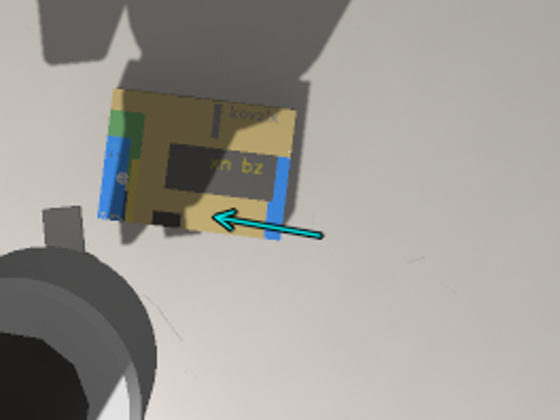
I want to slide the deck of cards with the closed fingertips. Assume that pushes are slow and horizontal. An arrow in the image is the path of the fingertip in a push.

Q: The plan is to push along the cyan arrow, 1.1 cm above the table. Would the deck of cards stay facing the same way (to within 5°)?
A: No
